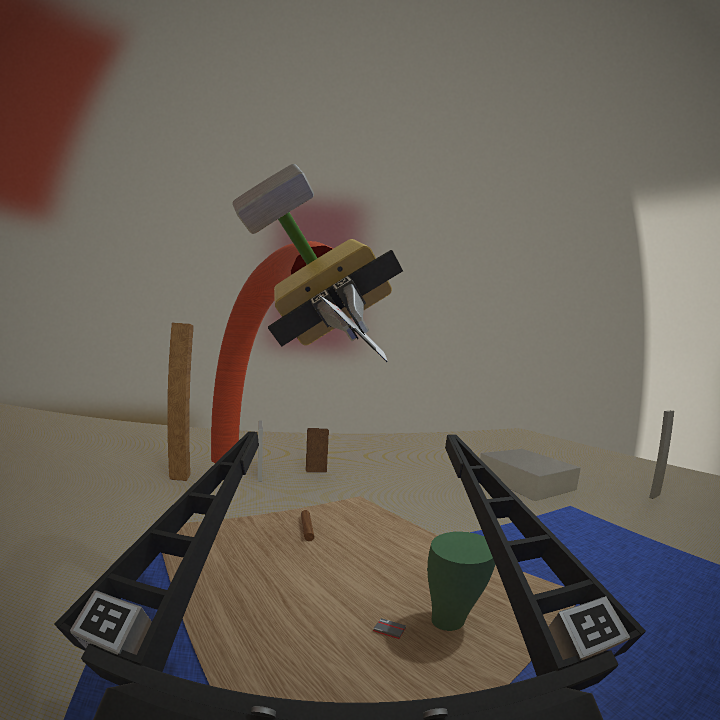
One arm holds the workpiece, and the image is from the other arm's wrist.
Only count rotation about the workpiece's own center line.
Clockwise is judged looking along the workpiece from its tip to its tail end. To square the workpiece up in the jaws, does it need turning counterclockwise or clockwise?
clockwise
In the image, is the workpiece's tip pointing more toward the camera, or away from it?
toward
